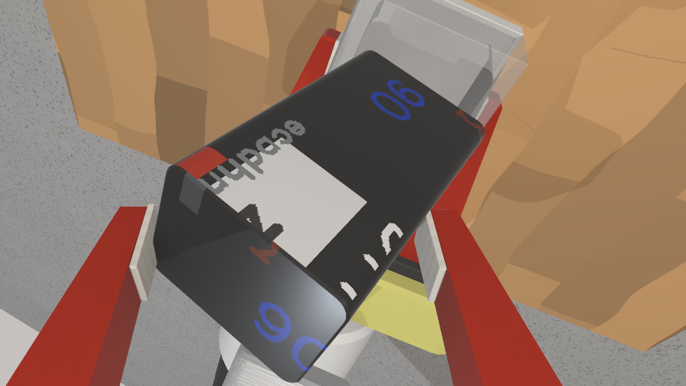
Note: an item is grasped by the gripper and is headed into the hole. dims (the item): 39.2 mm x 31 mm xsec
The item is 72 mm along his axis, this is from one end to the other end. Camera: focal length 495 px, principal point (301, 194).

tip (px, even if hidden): (399, 129)
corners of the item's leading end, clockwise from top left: (366, 46), (488, 129), (429, 204), (326, 129)
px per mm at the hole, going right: 3.3
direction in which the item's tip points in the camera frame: [0.54, -0.47, 0.69]
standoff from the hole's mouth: 20 mm
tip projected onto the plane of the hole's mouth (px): (406, 96)

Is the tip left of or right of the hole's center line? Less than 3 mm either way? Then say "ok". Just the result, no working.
ok

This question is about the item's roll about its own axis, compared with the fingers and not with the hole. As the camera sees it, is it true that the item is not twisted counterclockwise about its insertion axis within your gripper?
Yes

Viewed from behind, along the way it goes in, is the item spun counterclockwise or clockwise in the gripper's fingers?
clockwise

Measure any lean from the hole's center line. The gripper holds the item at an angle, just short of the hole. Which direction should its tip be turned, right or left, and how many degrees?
Left, 18 degrees

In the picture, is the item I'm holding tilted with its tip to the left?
No

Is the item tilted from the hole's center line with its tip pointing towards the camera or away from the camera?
away

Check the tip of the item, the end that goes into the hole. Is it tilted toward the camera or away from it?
Away from it

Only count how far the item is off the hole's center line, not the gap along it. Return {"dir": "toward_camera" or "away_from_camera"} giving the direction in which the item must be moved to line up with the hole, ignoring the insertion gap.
{"dir": "toward_camera"}

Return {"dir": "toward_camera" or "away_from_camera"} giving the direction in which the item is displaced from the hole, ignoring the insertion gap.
{"dir": "away_from_camera"}

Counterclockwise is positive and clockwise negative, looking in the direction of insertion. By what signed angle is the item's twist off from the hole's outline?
-2°
